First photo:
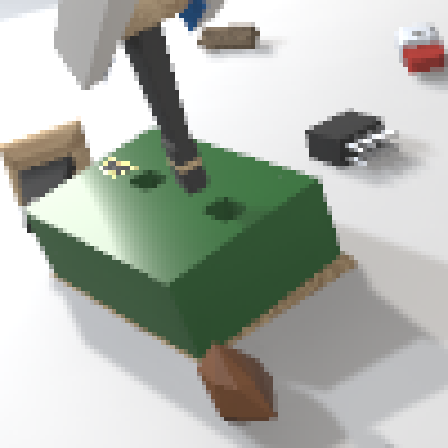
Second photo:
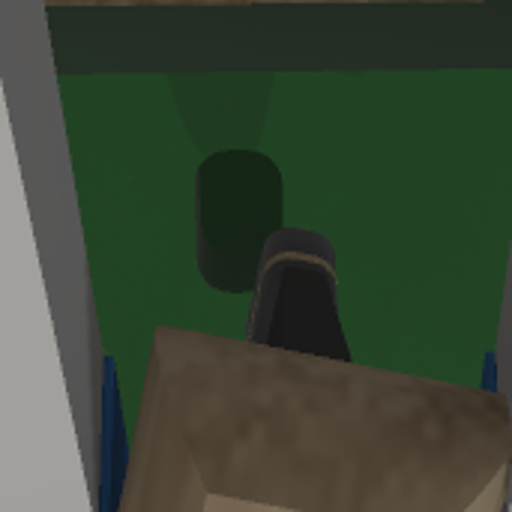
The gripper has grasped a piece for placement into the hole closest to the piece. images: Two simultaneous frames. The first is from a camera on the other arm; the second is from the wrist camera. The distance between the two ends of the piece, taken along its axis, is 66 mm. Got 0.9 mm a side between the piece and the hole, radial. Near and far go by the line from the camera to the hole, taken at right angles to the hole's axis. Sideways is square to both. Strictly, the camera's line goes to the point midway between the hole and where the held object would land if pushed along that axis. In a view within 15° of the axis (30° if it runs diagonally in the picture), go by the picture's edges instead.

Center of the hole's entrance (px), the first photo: (225,209)
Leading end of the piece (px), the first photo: (193,183)
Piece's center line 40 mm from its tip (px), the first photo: (146,51)
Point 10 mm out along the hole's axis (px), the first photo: (214,178)
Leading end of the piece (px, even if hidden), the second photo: (289,290)
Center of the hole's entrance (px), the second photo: (239,222)
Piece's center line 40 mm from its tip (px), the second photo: (290,476)
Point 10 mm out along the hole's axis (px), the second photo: (237,258)
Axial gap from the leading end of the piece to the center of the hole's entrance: 10.7 mm
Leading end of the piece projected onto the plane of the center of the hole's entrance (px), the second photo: (289,251)
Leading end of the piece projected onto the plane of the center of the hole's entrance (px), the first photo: (205,216)
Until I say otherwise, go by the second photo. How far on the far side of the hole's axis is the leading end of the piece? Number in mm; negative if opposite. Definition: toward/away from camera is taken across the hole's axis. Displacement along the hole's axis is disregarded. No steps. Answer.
2.8
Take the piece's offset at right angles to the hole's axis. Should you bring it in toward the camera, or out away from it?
In toward the camera
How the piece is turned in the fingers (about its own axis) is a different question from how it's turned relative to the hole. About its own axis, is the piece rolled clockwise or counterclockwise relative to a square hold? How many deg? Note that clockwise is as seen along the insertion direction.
Clockwise, 13 degrees
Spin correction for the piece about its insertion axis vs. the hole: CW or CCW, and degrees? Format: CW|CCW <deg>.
CCW 13
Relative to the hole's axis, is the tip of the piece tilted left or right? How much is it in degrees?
0 degrees
